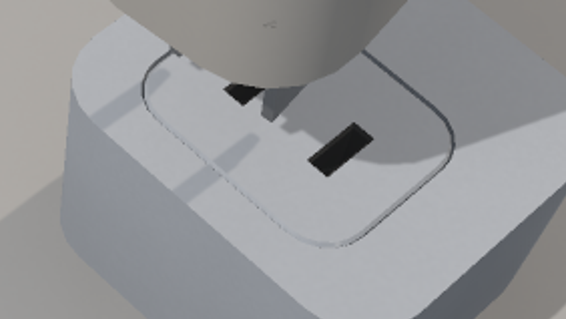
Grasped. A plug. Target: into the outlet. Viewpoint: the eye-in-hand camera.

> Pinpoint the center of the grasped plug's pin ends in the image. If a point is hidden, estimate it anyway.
(238, 68)
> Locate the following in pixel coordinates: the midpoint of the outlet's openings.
(298, 114)
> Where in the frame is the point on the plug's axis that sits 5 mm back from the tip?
(241, 39)
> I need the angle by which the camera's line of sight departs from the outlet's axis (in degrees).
42°
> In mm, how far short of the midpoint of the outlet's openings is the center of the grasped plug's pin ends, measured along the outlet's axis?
3.7 mm
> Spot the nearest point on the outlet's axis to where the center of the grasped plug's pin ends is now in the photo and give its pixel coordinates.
(305, 90)
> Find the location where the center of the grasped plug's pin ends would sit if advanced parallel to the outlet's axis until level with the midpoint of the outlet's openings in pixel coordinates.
(232, 92)
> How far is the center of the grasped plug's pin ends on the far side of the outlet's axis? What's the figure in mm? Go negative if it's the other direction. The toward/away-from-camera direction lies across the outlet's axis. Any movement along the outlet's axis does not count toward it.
0.5
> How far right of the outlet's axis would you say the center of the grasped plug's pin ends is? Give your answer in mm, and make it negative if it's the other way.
-7.7
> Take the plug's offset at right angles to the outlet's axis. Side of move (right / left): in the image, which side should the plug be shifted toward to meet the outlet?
Right
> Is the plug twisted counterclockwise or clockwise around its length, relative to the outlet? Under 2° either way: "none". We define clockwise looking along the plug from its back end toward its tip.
counterclockwise
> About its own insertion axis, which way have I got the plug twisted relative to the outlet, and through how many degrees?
Counterclockwise, through 5 degrees.
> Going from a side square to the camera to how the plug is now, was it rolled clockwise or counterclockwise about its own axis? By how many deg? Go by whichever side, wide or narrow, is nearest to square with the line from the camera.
clockwise, 33°
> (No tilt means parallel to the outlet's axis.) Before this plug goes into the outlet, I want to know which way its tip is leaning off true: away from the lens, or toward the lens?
Away from the lens
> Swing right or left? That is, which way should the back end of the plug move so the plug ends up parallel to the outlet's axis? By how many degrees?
right, 4°
